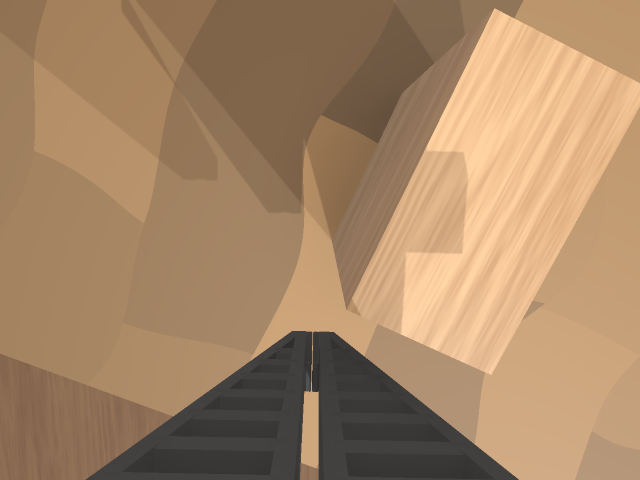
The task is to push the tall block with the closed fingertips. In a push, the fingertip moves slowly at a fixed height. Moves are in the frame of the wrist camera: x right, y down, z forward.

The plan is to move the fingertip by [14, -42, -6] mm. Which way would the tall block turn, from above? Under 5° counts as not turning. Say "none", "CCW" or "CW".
CW
